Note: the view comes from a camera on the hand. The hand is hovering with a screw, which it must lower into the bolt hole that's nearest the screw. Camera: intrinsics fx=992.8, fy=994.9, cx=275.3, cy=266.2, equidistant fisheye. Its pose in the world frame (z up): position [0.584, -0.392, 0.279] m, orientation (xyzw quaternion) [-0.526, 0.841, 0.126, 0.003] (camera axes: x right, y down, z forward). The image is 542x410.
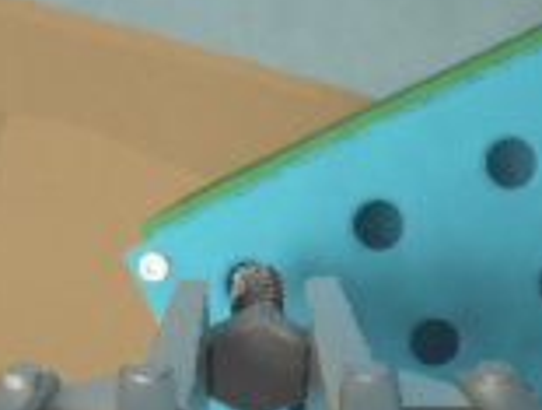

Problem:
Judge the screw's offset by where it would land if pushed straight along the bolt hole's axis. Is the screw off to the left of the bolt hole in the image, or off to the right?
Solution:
It's off to the right.

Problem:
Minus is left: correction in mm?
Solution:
-4.5 mm

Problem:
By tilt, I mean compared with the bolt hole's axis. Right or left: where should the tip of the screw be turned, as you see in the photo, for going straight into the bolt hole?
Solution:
right

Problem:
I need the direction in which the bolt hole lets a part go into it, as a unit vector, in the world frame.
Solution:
[0.00, 0.00, -1.00]

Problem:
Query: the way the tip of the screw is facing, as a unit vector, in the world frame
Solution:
[0.15, 0.10, -0.98]

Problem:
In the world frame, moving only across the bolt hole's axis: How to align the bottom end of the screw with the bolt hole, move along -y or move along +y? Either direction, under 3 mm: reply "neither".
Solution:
+y

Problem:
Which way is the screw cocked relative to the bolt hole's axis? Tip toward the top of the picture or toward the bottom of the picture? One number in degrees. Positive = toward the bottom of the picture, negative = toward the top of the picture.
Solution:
-5

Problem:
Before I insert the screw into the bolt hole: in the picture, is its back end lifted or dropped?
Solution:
Dropped

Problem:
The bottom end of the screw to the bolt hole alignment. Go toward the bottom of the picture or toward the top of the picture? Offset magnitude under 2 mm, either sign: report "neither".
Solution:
Down

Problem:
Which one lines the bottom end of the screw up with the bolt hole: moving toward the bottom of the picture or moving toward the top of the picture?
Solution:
Down

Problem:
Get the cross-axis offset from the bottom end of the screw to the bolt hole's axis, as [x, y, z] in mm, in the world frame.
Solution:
[-1.8, 6.0, 0.0]
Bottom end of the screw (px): (257, 286)
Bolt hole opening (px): (249, 286)
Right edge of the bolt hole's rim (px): (274, 287)
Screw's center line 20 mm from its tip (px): (257, 323)
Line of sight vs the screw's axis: 18°
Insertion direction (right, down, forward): [0.14, -0.21, 0.97]
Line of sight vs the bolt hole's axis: 16°
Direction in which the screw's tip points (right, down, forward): [-0.02, -0.30, 0.95]

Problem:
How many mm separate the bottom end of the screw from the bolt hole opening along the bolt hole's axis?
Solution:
Can't tell exactly at this size: roughly 12 to 33 mm. A closer look would help.
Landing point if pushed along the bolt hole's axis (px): (270, 266)
